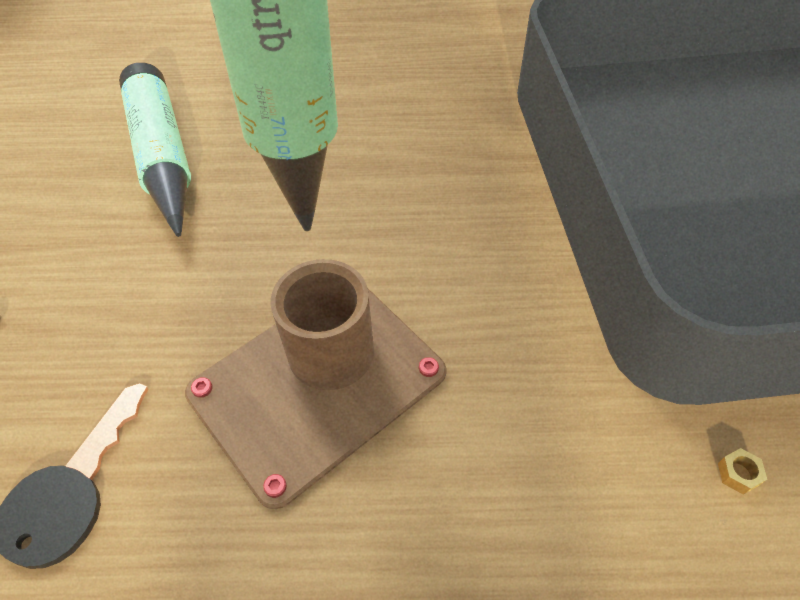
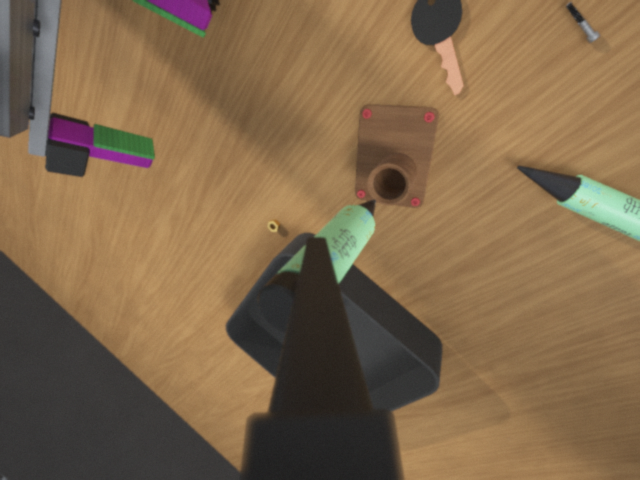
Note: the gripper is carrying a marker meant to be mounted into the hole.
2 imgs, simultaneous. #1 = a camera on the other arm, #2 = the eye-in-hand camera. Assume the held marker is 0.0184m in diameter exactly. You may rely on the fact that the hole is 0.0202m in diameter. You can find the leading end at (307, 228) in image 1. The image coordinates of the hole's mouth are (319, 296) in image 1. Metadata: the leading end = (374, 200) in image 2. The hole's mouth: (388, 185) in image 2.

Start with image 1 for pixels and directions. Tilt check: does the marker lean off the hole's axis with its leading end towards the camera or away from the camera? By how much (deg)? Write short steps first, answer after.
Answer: Leading end at (307, 228)
50 mm back along its center line: (274, 30)
If it were straight, that would be at (265, 26)
The difference has a component of 5.3 px towards the camera
At about 3.26 px/mm, that's 5.3 / 3.26 = 1.6 mm
Its rear end leans asin(1.6 / 50) = 2° that way, so its leading end points away from the camera
=> 2° away
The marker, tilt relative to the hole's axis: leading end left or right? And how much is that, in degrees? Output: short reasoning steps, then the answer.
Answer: Leading end at (307, 228)
50 mm back along its center line: (274, 30)
If it were straight, that would be at (265, 26)
The difference has a component of 7.8 px right
At about 6.01 px/mm, that's 7.8 / 6.01 = 1.3 mm
Its rear end leans asin(1.3 / 50) = 1° that way, so its leading end points left
=> 1° left
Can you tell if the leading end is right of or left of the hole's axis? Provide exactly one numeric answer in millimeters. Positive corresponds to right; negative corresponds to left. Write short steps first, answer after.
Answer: Leading end at (307, 228), hole at (319, 296)
Gap along the axis ≈ 28.9 mm
Pushed straight in, it lands at (322, 300)
Its miss has a component of 1.8 px right
Scale that way ≈ 3.71 px/mm
Offset = 1.8 / 3.71 = 0.5 mm
=> 0.5
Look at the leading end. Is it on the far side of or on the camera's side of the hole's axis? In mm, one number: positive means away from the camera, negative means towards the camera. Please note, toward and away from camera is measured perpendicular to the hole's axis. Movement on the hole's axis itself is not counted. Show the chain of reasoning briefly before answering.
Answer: Image 1: leading end at (307, 228), hole at (319, 296)
Image 2: leading end at (374, 200), hole at (388, 185)
Let g be the gap along the axis, d the offset away from image 1's camera, and s the offset to the right in image 1
s ≈ 0.5 mm
In image 1 it looks 16.2 mm out along the axis: 0.6 g + 0.8 d = 16.2
In image 2 it looks -1.5 mm across the axis (right is positive): 1.0 d = -1.5
Solving: g = 29.0 mm, d = -1.5 mm
=> -1.5
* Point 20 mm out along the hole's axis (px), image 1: (309, 249)
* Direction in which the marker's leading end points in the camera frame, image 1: [-0.01, 0.57, 0.82]
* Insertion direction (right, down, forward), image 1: [0.02, 0.59, 0.81]
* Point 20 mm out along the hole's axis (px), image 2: (380, 196)
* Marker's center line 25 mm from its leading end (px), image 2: (359, 219)
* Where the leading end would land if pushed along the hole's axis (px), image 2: (386, 184)
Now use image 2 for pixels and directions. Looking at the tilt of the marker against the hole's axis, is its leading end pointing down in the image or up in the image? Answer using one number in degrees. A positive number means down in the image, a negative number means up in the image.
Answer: 0
